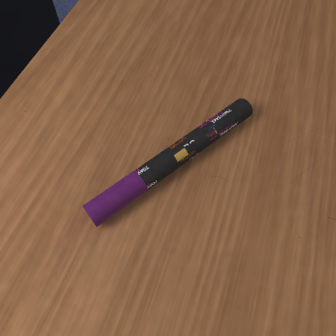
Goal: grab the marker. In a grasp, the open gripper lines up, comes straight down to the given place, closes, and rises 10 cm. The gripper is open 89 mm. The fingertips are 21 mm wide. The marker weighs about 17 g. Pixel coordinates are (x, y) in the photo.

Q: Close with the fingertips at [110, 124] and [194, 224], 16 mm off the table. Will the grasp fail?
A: Yes.
